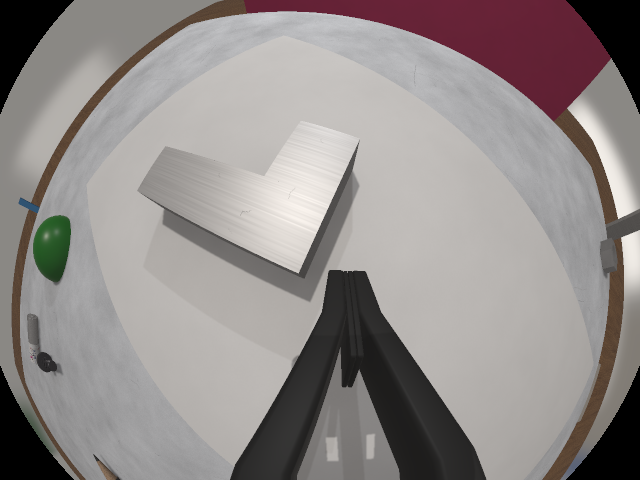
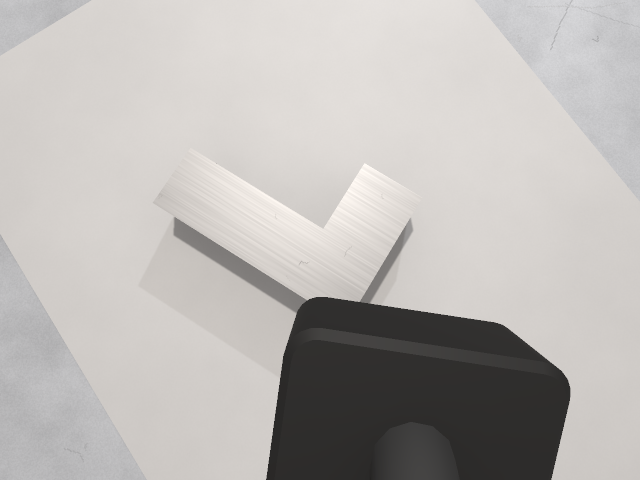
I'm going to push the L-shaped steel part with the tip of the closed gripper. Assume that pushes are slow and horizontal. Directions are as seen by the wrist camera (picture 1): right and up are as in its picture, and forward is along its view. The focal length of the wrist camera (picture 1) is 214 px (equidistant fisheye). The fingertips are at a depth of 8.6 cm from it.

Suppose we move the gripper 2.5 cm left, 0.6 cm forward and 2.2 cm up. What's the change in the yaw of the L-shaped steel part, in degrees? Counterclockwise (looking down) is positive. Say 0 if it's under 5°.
0
